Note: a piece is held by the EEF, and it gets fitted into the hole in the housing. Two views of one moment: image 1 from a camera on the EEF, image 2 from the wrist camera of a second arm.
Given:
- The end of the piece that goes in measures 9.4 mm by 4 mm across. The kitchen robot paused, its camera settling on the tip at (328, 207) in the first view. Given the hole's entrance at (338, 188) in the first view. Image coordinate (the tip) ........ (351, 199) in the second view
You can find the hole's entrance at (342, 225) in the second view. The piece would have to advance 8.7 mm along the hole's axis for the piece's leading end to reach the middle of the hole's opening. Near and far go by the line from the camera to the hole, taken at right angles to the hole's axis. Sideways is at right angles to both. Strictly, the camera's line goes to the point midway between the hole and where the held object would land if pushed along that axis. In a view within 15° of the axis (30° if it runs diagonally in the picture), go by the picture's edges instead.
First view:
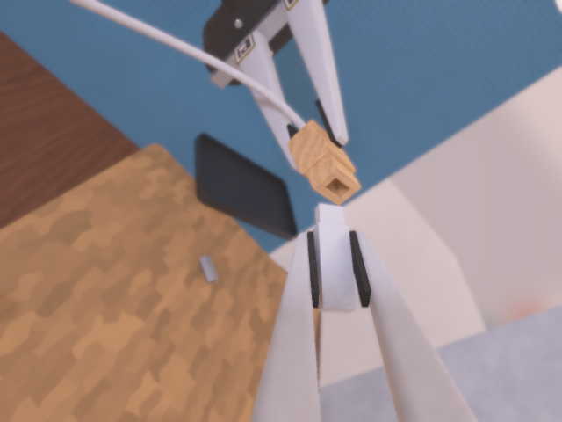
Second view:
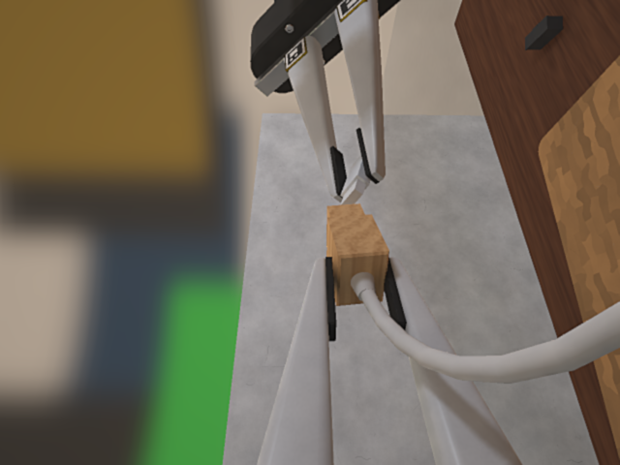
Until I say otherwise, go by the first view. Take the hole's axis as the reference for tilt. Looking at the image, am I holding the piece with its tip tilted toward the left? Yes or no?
No
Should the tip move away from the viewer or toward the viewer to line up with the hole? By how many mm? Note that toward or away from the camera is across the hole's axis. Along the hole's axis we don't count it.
Away, 3.5 mm
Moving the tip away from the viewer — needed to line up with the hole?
Yes
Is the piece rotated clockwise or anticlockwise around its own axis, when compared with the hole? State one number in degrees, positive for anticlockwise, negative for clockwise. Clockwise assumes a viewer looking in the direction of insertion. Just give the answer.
32.8
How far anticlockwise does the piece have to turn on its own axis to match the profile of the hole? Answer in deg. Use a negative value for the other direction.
-32.8
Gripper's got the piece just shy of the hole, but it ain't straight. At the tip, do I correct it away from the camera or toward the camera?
Away
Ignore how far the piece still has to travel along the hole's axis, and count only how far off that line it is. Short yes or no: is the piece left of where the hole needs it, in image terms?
Yes
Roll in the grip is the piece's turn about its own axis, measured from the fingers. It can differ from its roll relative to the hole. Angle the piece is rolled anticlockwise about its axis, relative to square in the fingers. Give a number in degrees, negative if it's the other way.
-18.1
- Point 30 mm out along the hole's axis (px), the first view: (372, 250)
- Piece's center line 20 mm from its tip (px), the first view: (332, 259)
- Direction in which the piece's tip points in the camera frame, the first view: [0.00, -0.89, 0.47]
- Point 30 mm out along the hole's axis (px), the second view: (329, 187)
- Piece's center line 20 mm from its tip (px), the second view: (358, 177)
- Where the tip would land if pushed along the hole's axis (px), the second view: (356, 211)
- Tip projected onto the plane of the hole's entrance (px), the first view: (320, 191)
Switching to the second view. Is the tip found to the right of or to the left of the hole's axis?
Right
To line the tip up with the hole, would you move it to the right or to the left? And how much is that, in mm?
Left, 6.4 mm
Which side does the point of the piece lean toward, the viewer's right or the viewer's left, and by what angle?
The viewer's left, 19.4°
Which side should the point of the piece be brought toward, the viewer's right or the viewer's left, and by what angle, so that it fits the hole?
The viewer's right, 19.4°
